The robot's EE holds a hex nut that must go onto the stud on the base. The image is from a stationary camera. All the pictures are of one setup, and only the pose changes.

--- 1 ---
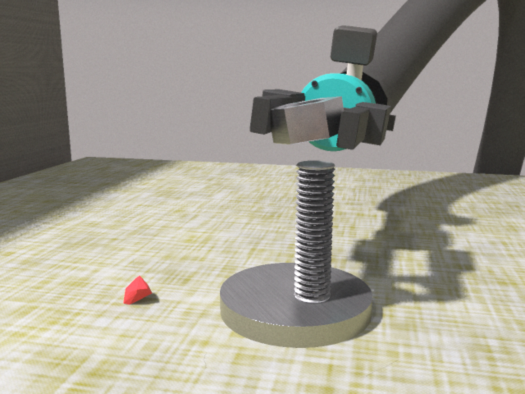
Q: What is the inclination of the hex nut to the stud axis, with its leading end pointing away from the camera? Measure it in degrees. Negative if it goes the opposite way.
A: 0

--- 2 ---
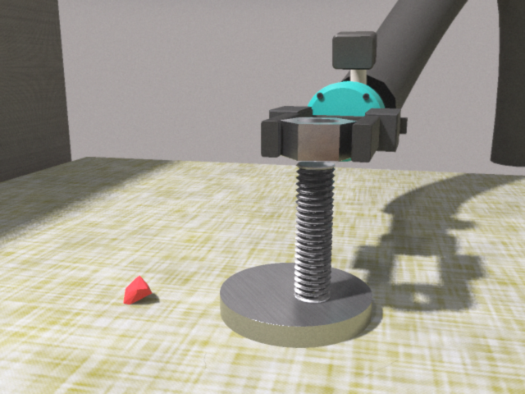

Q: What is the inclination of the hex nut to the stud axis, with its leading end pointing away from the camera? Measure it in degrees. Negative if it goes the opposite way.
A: 0

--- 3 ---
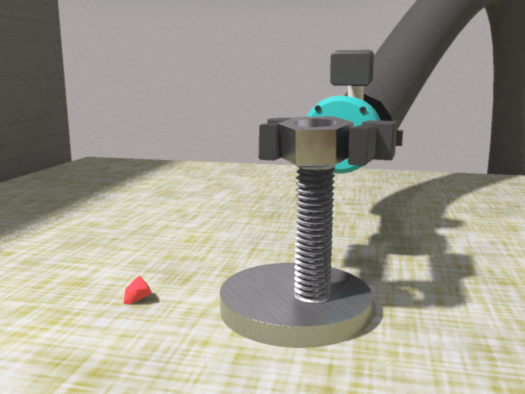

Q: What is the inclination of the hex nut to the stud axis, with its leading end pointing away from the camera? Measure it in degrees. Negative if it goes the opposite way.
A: 6
